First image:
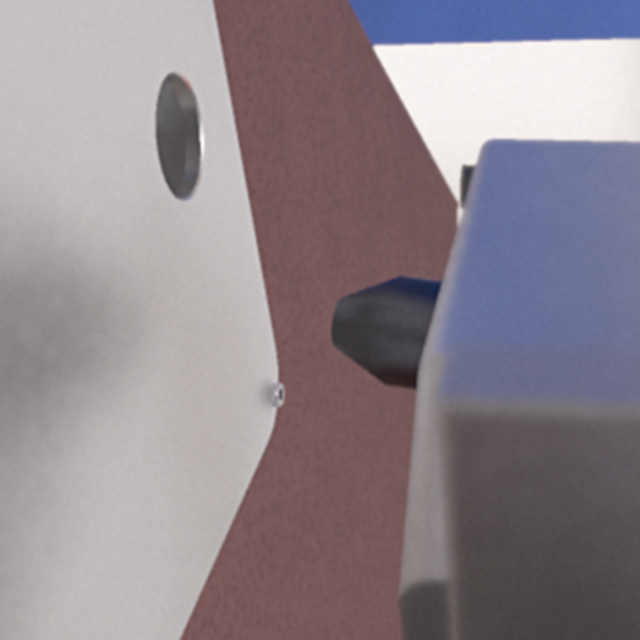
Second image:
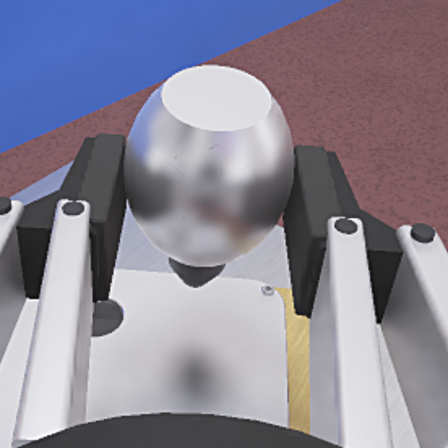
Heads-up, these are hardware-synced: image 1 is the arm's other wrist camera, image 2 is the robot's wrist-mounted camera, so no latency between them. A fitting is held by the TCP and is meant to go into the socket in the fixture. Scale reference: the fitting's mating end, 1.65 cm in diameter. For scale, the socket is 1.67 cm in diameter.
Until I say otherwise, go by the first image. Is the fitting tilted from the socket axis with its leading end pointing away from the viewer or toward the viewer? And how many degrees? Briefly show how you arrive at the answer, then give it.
If it were straight, the fitting would be seen about 76° from end-on
It's seen about 71° from end-on
Its tail end leans 76 - 71 = 5° toward the viewer, so its leading end points away from the viewer
So: Away, 5°
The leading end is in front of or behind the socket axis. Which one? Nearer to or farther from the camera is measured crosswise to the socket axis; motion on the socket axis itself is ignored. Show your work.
The first image: leading end at (340, 322), socket at (180, 137)
The second image: leading end at (194, 276), socket at (96, 315)
Let g be the gap along the axis, d the offset away from the first image's camera, and s the offset downward in the first image
s ≈ 26.4 mm
In the first image it looks 21.0 mm out along the axis: 0.93 g + 0.36 d - 0.03 s = 21.0
In the second image it looks 29.5 mm across the axis (right is positive): 0.66 d + 0.75 s = 29.5
Solving: g = 17.7 mm, d = 14.7 mm
So: Behind
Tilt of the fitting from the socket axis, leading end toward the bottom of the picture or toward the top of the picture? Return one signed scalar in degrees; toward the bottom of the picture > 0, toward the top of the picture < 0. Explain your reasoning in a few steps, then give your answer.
Leading end at (340, 322)
10 mm back along its center line: (404, 332)
If it were straight, that would be at (406, 322)
The difference has a component of 8.9 px toward the bottom of the picture
At about 6.75 px/mm, that's 8.9 / 6.75 = 1.3 mm
Its tail end leans asin(1.3 / 10) = 7° that way, so its leading end points toward the top of the picture
So: -7
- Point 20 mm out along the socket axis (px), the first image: (325, 134)
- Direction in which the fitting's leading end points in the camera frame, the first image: [-0.97, -0.14, 0.18]
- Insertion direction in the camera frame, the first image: [-1.00, 0.00, 0.10]
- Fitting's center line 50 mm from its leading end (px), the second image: (210, 146)
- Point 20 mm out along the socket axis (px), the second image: (91, 267)
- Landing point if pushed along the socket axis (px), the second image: (194, 319)
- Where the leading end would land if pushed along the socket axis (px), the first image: (225, 322)
